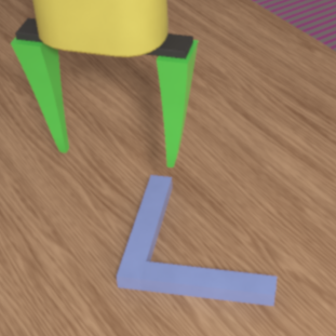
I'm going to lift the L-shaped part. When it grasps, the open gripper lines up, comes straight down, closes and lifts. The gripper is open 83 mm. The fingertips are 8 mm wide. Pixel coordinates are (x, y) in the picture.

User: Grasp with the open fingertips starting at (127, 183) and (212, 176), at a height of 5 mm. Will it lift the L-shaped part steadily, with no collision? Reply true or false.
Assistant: false
